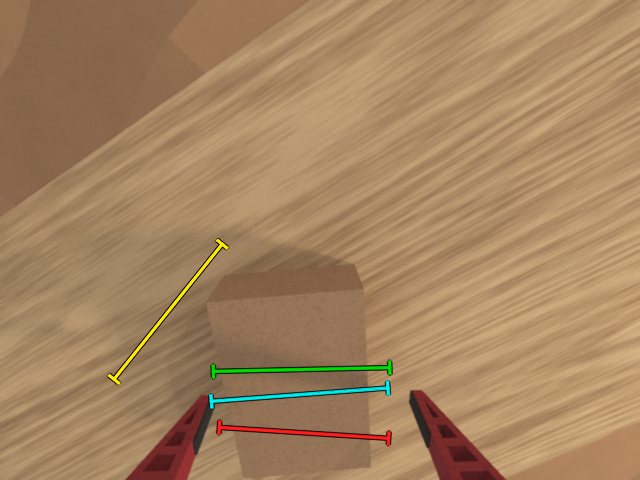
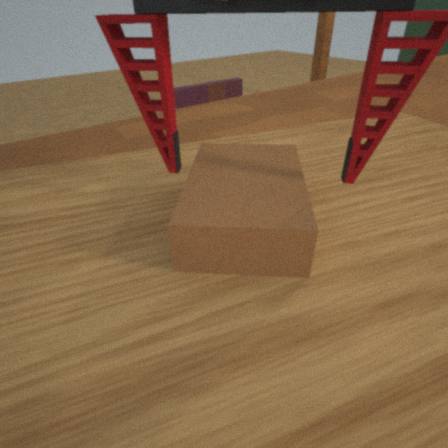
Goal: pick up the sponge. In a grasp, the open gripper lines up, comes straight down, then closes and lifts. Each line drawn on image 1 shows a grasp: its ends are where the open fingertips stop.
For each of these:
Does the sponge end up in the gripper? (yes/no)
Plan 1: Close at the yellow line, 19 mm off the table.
no
